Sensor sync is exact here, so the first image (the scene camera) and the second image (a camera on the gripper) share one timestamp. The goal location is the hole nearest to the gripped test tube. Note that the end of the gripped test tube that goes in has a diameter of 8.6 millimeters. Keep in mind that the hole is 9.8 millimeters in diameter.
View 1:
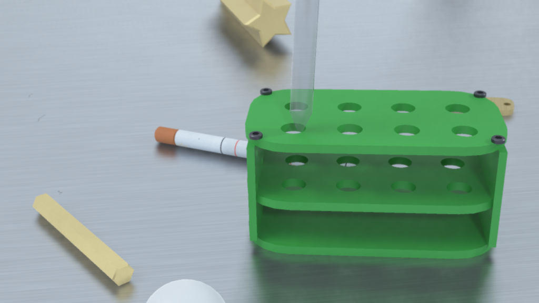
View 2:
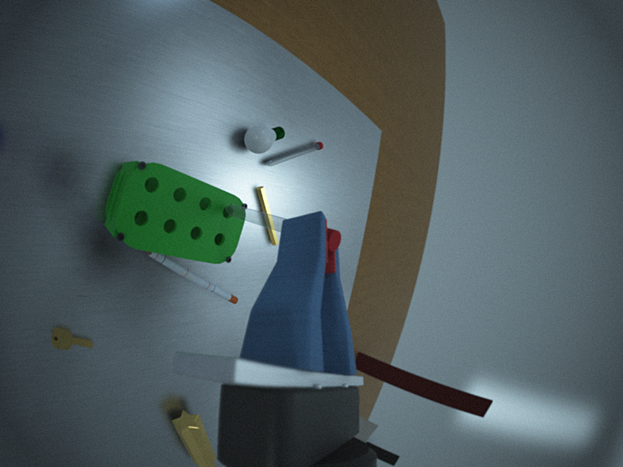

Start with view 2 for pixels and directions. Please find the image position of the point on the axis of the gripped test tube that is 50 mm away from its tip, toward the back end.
[268, 220]
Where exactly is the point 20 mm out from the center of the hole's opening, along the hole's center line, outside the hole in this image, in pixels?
[243, 216]
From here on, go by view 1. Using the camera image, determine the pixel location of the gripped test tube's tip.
[300, 130]
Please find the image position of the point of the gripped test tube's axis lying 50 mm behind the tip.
[307, 1]
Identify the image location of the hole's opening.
[293, 128]
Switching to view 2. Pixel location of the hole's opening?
[228, 212]
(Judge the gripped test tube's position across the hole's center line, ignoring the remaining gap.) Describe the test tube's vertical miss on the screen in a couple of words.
Too far up
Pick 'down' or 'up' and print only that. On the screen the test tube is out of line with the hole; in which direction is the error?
up
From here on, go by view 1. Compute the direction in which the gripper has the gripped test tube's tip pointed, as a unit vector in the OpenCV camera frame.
[-0.04, 0.91, 0.41]
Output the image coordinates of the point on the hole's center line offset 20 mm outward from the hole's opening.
[292, 79]
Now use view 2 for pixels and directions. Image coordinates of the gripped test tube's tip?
[226, 208]
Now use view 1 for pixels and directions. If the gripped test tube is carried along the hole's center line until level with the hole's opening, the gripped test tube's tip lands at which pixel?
[300, 130]
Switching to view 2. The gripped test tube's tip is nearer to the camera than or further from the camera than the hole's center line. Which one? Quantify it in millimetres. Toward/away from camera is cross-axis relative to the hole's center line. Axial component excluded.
nearer, 2.5 mm
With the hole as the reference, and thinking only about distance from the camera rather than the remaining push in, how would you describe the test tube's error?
Closer to the camera than the target
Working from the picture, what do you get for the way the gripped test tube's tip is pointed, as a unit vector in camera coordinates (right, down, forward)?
[-0.75, -0.23, 0.62]
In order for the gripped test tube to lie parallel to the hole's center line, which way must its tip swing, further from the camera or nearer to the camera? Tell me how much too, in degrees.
nearer, 3 degrees
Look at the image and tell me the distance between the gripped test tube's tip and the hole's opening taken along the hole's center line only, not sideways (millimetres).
0.2 mm
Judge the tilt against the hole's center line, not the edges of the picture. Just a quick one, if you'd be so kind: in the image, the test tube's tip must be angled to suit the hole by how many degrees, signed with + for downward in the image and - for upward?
+2°
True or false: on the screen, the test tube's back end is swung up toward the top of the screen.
False
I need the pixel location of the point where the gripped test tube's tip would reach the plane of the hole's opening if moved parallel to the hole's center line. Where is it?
[226, 208]
